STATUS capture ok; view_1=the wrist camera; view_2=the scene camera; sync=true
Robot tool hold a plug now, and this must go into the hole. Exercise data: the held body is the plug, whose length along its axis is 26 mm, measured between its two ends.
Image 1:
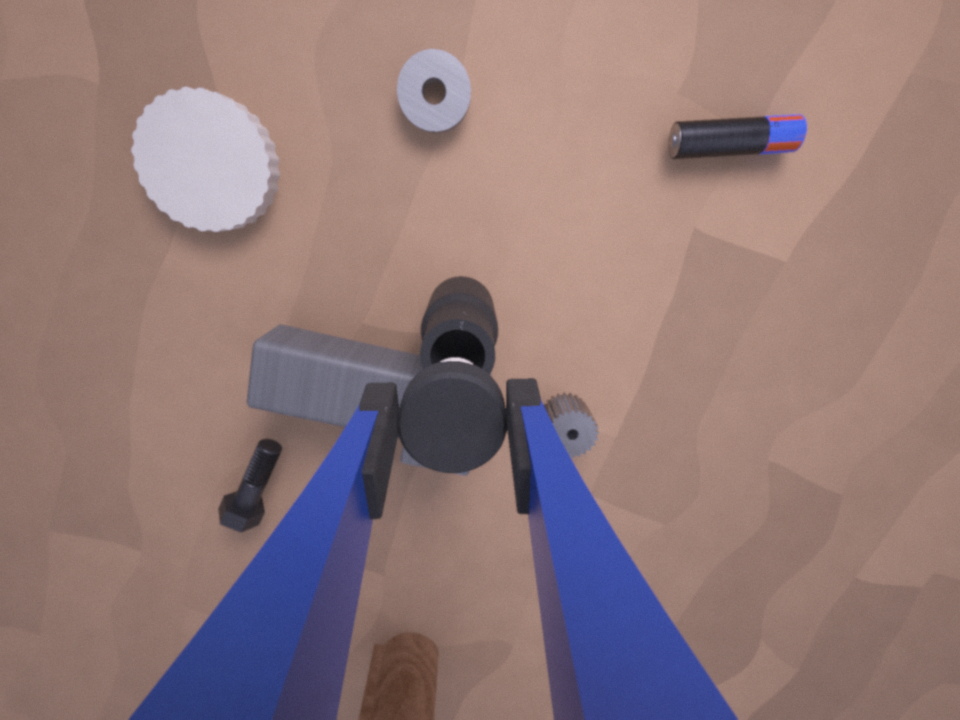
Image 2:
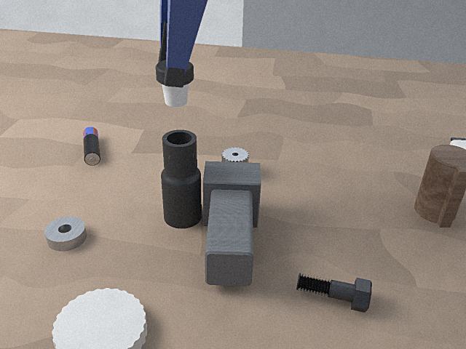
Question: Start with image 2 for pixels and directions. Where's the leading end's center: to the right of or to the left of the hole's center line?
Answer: Left
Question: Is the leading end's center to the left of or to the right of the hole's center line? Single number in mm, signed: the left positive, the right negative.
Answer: 1.1
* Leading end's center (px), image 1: (455, 383)
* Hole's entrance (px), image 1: (457, 356)
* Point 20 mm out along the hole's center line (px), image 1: (456, 377)
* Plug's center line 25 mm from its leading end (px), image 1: (452, 423)
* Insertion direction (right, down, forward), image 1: [-0.02, -0.31, 0.95]
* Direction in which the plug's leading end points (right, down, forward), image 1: [-0.02, -0.31, 0.95]
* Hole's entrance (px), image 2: (179, 138)
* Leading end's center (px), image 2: (176, 102)
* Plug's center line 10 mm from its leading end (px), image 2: (175, 88)
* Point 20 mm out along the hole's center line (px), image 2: (178, 113)
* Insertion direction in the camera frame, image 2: [-0.03, 0.82, 0.57]
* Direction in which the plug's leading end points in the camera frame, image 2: [-0.03, 0.82, 0.57]
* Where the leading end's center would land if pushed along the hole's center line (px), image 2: (177, 138)
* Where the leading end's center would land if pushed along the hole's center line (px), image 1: (457, 352)
